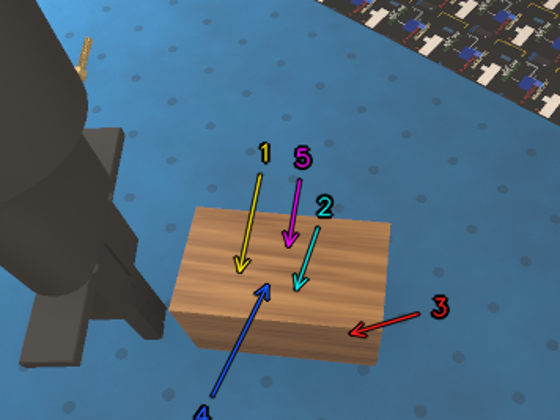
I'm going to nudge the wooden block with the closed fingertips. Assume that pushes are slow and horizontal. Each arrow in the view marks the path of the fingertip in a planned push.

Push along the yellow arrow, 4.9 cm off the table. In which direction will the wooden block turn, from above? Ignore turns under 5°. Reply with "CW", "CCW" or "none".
CCW
